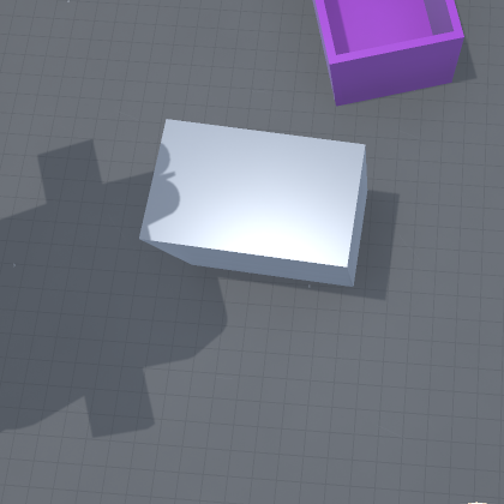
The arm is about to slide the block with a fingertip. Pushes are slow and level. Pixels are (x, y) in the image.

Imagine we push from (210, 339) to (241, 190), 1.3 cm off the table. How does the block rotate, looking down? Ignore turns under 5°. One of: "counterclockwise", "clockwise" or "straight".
clockwise
